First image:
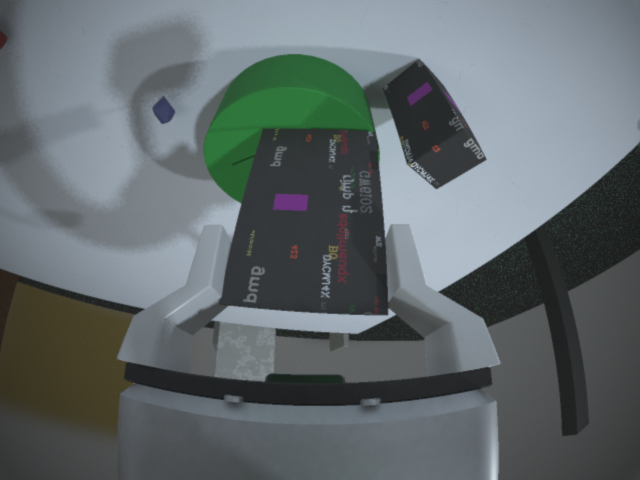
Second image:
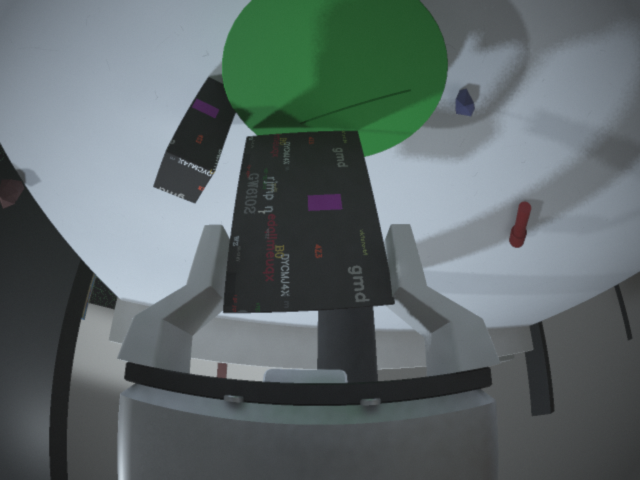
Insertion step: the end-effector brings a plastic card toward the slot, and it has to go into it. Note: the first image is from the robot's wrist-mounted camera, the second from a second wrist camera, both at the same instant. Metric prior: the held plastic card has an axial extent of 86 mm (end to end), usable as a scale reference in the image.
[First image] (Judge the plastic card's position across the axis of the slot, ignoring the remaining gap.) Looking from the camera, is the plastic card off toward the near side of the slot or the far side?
Near side
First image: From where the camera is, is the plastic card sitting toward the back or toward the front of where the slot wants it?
front
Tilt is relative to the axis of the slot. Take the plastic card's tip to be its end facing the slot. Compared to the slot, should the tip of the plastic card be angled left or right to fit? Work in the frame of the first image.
Left.
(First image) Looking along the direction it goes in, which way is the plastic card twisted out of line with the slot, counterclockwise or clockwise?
It's twisted 23° clockwise out of line.
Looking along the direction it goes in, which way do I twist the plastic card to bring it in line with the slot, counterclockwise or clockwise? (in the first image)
Twist it 23° counterclockwise.
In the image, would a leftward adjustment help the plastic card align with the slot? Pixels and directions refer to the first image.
Yes
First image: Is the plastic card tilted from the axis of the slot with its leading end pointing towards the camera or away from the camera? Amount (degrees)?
1° towards
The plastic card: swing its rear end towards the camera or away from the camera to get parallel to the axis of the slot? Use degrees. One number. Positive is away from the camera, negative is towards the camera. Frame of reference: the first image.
-1
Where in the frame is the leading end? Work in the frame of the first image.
(318, 129)
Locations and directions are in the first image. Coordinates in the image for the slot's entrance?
(272, 148)
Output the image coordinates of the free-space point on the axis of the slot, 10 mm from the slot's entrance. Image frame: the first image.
(270, 161)
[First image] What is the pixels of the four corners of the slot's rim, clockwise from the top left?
(232, 163), (318, 131), (319, 133), (233, 165)
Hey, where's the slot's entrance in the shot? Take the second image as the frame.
(353, 105)
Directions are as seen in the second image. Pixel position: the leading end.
(301, 132)
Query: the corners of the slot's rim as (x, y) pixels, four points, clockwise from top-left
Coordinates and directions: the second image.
(301, 122), (408, 89), (408, 91), (302, 123)
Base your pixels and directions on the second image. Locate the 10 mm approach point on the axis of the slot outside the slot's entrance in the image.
(355, 117)
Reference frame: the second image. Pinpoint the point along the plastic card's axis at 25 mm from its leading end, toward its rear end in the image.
(302, 167)
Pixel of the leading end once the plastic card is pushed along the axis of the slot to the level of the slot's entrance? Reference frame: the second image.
(302, 129)
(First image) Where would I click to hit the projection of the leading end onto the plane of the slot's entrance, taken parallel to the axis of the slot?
(318, 126)
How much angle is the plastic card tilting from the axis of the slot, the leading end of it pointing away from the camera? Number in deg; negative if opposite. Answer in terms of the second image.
1
